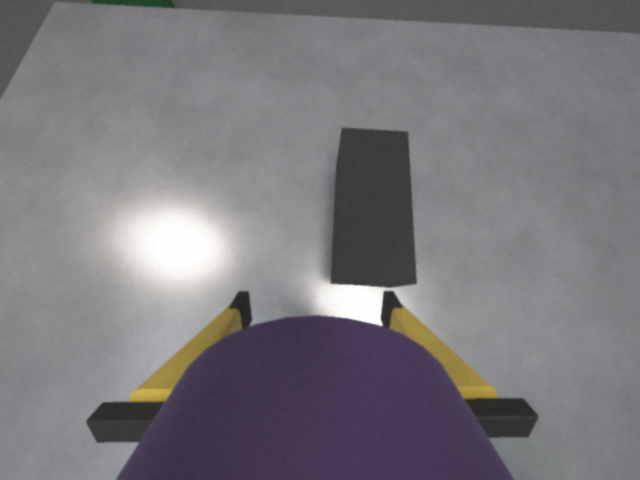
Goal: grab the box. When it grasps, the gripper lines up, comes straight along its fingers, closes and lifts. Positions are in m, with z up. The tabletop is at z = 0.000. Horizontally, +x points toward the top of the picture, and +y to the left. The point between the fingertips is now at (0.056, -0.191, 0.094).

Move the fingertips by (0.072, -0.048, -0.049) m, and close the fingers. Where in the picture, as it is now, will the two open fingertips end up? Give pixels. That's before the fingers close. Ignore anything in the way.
(330, 216) and (413, 216)

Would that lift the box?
Yes

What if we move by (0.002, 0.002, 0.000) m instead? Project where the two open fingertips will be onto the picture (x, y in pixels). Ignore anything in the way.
(247, 302) and (377, 301)

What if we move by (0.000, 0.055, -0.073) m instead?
(211, 303) and (294, 303)

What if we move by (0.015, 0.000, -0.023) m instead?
(263, 281) and (369, 281)

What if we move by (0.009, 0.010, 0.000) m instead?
(235, 288) and (363, 288)

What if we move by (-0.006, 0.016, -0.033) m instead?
(241, 313) and (345, 313)

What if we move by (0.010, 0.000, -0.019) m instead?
(261, 288) and (371, 288)

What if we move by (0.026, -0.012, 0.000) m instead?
(275, 259) and (397, 259)

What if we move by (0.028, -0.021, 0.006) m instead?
(289, 253) and (416, 253)
